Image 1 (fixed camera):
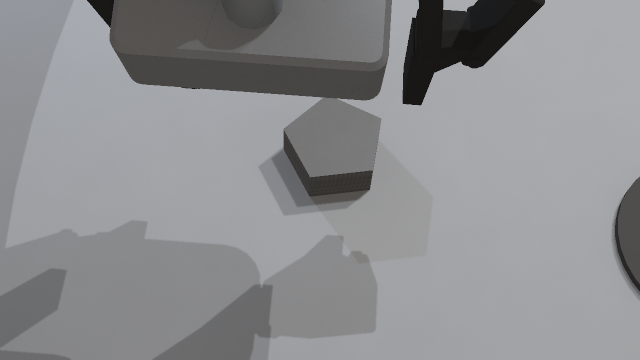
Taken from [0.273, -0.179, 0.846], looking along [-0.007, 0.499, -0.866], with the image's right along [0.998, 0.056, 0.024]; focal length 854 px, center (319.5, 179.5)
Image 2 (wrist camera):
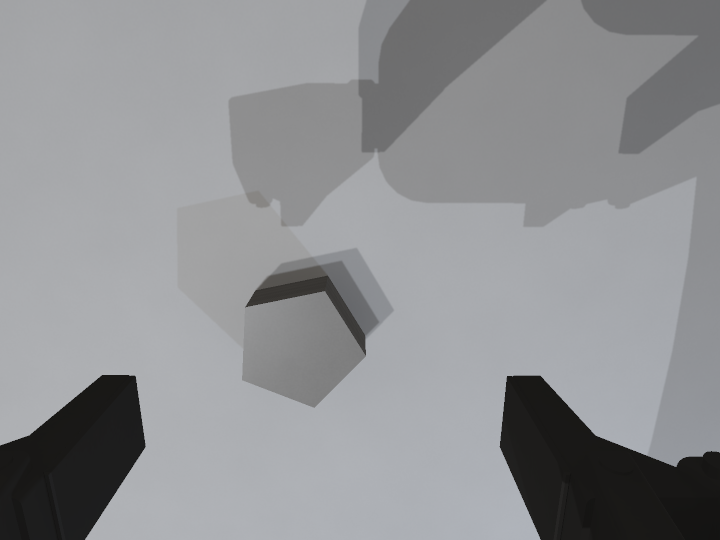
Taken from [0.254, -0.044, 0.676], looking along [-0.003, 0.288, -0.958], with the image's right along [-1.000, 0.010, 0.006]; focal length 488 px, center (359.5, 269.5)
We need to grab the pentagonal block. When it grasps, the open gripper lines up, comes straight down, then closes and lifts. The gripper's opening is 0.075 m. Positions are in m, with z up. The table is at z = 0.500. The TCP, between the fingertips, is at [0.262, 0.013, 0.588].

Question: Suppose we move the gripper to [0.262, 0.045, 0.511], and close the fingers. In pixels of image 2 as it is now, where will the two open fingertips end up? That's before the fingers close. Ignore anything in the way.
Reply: [239, 370] and [437, 370]

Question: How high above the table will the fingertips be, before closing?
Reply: 0.011 m

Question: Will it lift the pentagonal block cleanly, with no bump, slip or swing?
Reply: Yes.

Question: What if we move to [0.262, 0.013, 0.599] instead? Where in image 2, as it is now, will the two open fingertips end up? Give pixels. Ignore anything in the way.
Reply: [115, 445] and [519, 445]
